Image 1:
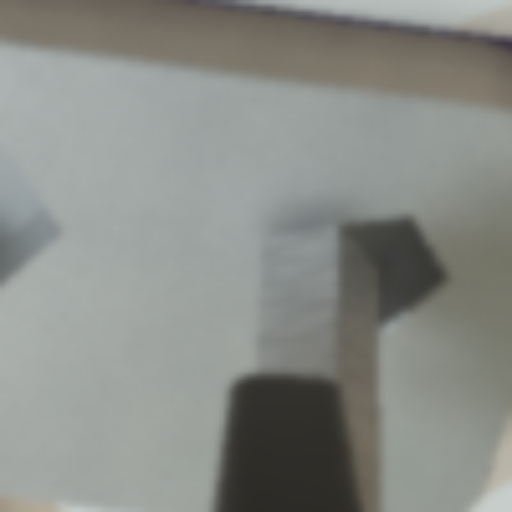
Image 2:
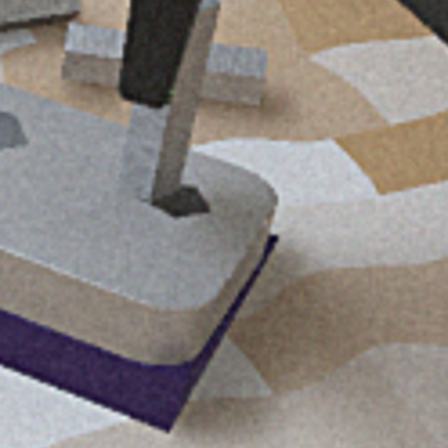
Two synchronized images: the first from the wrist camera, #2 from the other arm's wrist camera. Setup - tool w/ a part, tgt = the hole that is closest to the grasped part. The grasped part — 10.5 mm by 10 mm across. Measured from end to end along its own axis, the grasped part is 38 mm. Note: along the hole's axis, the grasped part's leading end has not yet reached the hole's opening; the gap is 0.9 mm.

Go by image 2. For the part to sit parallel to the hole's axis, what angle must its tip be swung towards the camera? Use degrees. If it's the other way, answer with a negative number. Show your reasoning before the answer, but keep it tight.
Tip at [147, 181]
10 mm back along its center line: [157, 134]
If it were straight, that would be at [160, 130]
The difference has a component of 4.2 px closer to the camera
At about 2.82 px/mm, that's 4.2 / 2.82 = 1.5 mm
Its back end leans asin(1.5 / 10) = 9° that way, so its tip points farther from the camera
Final answer: 9

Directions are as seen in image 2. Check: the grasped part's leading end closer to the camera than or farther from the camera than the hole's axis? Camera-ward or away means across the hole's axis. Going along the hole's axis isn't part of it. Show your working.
Image 2: tip at [147, 181], hole at [175, 197]
Image 1: tip at [313, 267], hole at [374, 272]
Let g be the gap along the axis, d the offset away from image 2's camera, and s the offset to the right in image 2
s ≈ -5.2 mm
In image 2 it looks 1.6 mm out along the axis: 0.87 g + 0.49 d = 1.6
In image 1 it looks -0.8 mm out along the axis: 0.61 g - 0.79 d + 0.01 s = -0.8
Solving: g = 0.9 mm, d = 1.6 mm
Final answer: farther

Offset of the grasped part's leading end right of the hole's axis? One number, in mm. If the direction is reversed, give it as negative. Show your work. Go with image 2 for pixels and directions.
Tip at [147, 181], hole at [175, 197]
Gap along the axis ≈ 0.9 mm
Pushed straight in, it lands at [146, 185]
Its miss has a component of 31.1 px left
Scale that way ≈ 5.97 px/mm
Offset = 31.1 / 5.97 = 5.2 mm
Final answer: -5.2
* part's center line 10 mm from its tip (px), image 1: [311, 354]
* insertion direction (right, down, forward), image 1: [0.01, -0.39, 0.92]
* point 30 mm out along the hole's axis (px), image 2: [217, 39]
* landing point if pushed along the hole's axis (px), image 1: [313, 260]
